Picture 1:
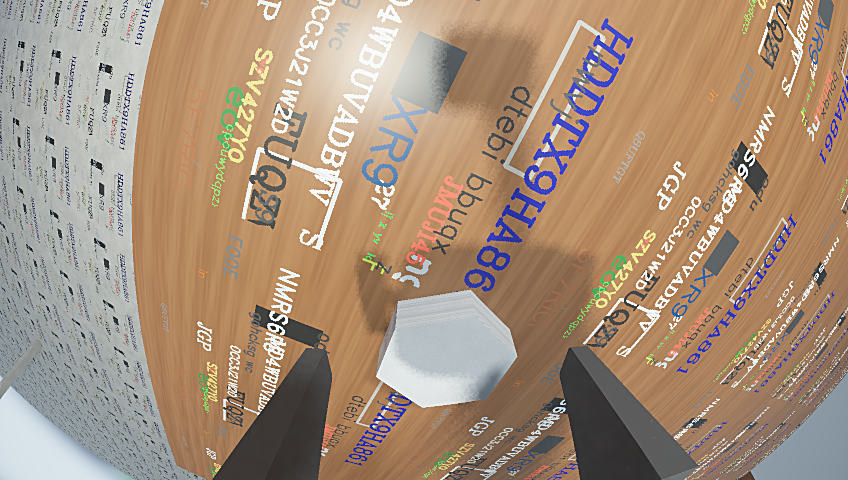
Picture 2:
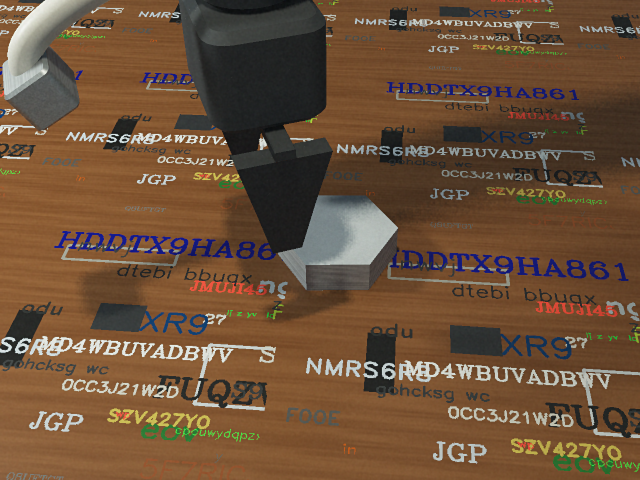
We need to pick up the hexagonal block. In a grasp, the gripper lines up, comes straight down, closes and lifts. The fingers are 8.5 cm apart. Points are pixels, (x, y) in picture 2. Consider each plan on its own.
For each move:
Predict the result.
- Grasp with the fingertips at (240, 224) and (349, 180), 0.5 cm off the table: The fingers miss it, and close on air.
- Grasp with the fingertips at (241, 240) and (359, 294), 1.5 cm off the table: It slips out as the fingers close.
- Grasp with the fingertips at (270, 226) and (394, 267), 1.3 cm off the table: It's held firmly, and lifts cleanly.
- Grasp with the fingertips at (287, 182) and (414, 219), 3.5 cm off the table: The fingers miss it, and close on air.
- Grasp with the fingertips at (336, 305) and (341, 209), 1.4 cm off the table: A finger hits the hexagonal block on the way in.
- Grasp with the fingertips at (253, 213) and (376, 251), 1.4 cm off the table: A finger hits the hexagonal block on the way in.
